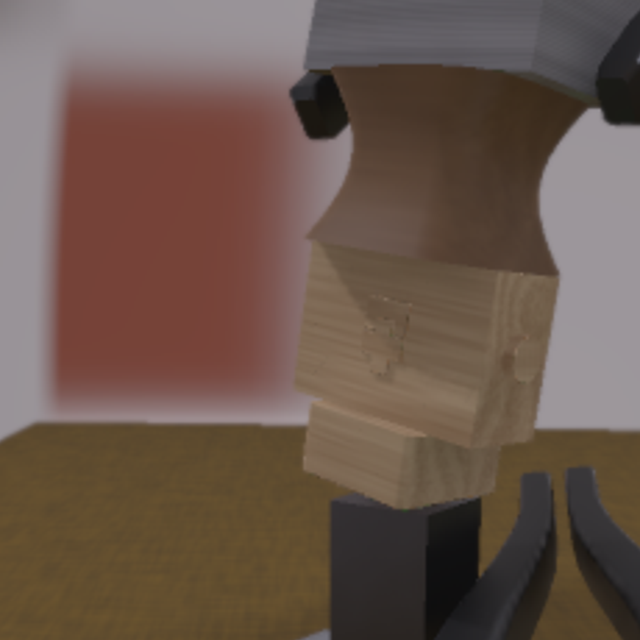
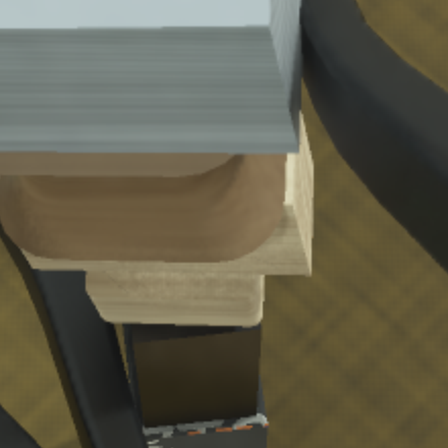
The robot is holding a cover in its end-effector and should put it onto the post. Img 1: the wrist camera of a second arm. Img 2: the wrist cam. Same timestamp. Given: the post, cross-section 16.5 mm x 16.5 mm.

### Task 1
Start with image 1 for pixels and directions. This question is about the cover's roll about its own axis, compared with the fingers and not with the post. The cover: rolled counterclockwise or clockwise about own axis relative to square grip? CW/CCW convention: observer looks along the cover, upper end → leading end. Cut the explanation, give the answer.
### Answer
clockwise
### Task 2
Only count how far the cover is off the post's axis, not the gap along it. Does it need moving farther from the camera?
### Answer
Yes.
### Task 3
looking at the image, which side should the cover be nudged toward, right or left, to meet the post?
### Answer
right
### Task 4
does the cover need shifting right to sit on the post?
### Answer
yes
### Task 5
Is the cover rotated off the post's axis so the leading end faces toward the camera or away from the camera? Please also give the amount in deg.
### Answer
4.4° away
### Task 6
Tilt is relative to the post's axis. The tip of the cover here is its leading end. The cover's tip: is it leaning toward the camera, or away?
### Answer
away
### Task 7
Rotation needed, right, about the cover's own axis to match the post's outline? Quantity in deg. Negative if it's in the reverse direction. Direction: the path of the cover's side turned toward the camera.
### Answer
10.9
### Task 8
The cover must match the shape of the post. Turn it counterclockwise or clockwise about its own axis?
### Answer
counterclockwise
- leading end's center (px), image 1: (398, 481)
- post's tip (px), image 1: (407, 498)
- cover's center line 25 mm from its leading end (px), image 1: (422, 311)
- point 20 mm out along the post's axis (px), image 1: (411, 363)
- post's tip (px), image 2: (188, 275)
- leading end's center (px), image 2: (184, 247)
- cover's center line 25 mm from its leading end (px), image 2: (153, 171)
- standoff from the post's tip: 3 mm
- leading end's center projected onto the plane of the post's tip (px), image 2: (185, 255)
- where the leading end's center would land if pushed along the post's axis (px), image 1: (397, 501)
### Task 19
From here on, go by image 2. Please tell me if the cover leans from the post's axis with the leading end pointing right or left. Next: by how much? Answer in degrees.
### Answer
7.5° right
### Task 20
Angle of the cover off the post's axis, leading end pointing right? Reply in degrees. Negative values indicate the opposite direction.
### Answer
7.5
